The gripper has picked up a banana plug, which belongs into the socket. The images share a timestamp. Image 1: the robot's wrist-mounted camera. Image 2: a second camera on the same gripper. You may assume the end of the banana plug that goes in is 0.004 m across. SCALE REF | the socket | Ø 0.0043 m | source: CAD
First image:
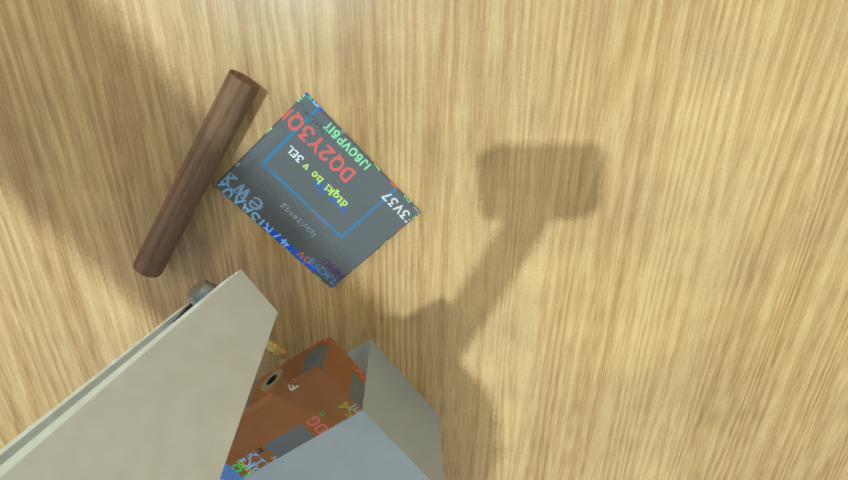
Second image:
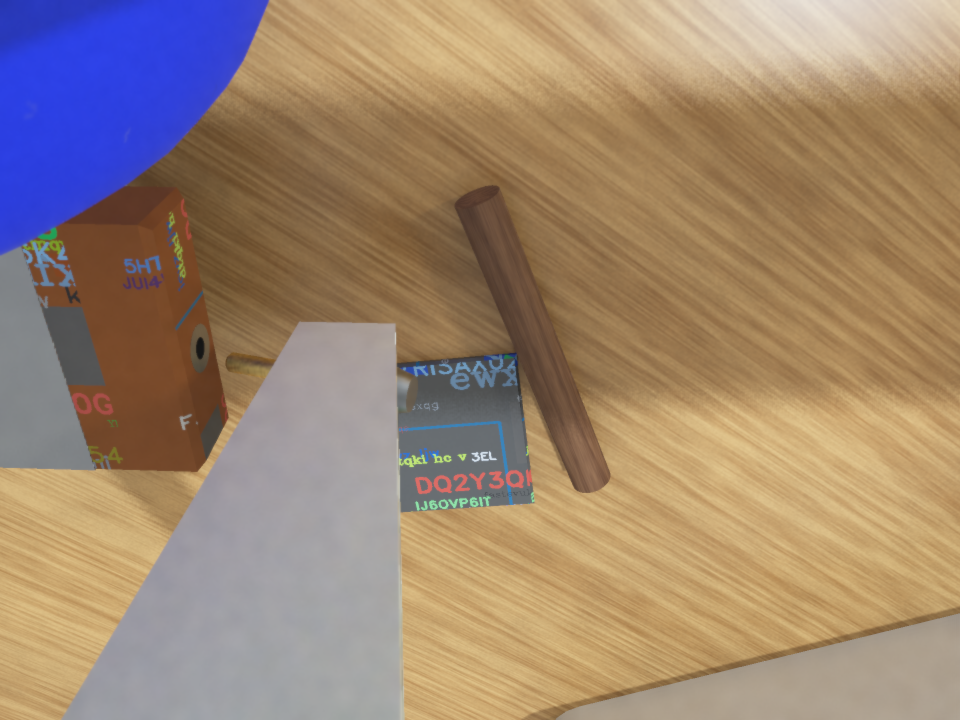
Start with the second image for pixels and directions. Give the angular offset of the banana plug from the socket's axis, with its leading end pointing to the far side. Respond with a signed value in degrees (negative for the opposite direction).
10

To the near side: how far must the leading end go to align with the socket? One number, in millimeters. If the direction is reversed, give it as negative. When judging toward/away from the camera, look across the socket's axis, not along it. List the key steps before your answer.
The second image: leading end at (229, 361), socket at (200, 348)
The first image: leading end at (283, 356), socket at (271, 379)
Let g be the gap along the axis, d the offset away from the second image's camera, and s the offset downward in the second image
s ≈ 2.5 mm
In the second image it looks 5.5 mm out along the axis: 0.93 g + 0.36 d = 5.5
In the first image it looks -7.7 mm across the axis (down is positive): -0.94 d - 0.35 s = -7.7
Solving: g = 3.1 mm, d = 7.3 mm
Final answer: 7.3

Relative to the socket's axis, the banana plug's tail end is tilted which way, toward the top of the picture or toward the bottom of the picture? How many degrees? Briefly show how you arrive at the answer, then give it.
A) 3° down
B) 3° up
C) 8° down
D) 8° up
Leading end at (229, 361)
30 mm back along its center line: (370, 386)
If it were straight, that would be at (379, 365)
The difference has a component of 21.1 px toward the bottom of the picture
At about 5.14 px/mm, that's 21.1 / 5.14 = 4.1 mm
Its tail end leans asin(4.1 / 30) = 8° that way, so its leading end points toward the top of the picture
Final answer: C

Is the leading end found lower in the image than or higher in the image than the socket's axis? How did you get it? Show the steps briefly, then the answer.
Leading end at (229, 361), socket at (200, 348)
Gap along the axis ≈ 3.1 mm
Pushed straight in, it lands at (213, 361)
Its miss has a component of 12.6 px toward the bottom of the picture
Scale that way ≈ 5.14 px/mm
Offset = 12.6 / 5.14 = 2.5 mm
Final answer: Lower
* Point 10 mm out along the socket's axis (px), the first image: (251, 360)
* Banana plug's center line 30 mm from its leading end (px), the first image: (217, 304)
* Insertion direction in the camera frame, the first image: [0.56, 0.75, 0.34]
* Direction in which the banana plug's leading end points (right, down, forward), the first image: [0.52, 0.66, 0.54]
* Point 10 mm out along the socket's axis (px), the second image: (252, 349)
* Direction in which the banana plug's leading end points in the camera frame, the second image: [-0.97, -0.16, 0.20]
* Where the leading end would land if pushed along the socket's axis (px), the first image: (288, 362)
